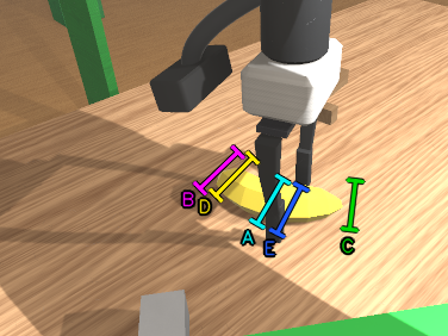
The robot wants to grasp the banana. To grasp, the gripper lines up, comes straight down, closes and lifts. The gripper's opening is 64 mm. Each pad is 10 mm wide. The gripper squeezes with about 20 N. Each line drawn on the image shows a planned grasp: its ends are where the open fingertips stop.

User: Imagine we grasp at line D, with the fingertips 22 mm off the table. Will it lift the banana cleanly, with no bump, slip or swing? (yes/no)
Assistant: no
